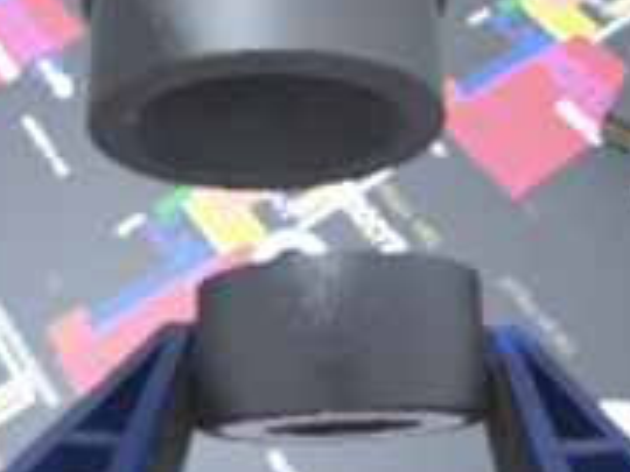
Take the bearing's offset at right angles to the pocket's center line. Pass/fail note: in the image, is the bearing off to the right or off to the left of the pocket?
Off to the right
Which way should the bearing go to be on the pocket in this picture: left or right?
left
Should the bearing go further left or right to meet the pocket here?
left
